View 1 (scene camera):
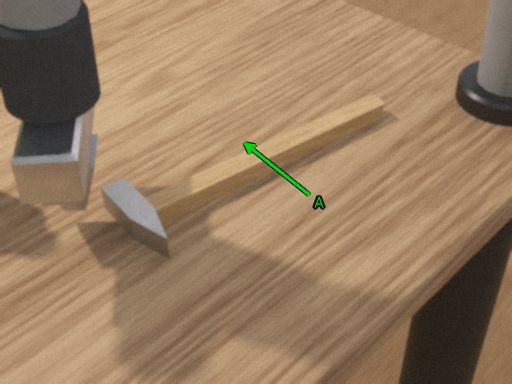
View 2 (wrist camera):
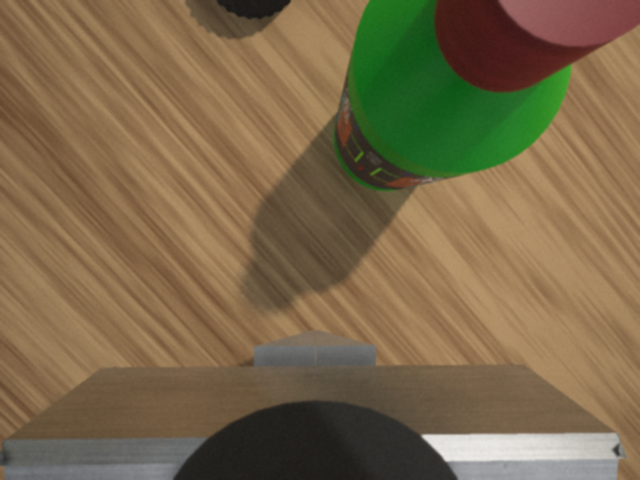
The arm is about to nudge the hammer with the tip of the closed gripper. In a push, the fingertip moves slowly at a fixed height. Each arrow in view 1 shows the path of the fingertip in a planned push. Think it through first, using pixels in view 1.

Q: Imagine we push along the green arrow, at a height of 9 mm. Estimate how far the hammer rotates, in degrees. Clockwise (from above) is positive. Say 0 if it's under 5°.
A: Center of mass: (160, 203)
Path: (308, 194) to (245, 144)
Looking along the push, its line passes 100 mm right of the center of mass.
Pushing on the right turns it counterclockwise.
Answer: -21
